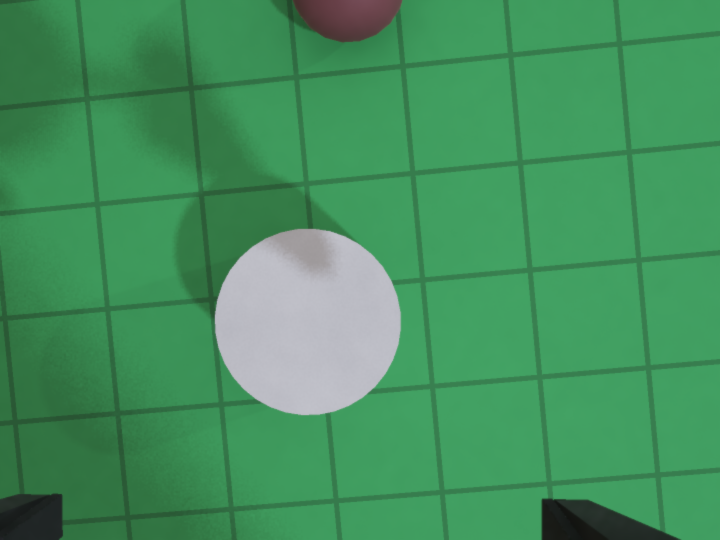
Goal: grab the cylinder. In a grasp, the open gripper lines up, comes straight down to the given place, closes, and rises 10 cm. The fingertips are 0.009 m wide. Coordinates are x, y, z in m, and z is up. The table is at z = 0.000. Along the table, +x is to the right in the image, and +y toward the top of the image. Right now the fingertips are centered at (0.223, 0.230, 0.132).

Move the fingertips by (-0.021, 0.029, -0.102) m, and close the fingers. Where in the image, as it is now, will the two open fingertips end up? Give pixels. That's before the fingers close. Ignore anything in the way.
(156, 321) and (408, 321)

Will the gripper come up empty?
No

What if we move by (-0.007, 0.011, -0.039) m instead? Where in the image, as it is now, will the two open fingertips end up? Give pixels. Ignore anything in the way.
(116, 409) and (471, 411)
